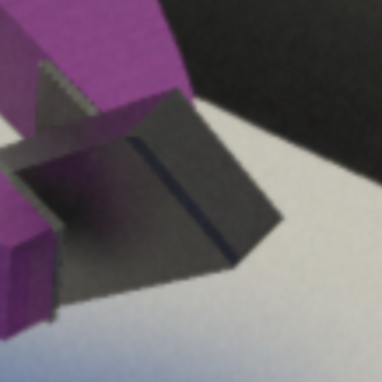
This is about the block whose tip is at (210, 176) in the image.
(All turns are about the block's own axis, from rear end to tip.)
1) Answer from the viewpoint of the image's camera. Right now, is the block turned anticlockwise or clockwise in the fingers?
Anticlockwise
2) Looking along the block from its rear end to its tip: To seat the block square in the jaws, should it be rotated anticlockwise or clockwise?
Anticlockwise
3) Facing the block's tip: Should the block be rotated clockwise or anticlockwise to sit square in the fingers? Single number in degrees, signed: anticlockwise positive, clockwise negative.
-16
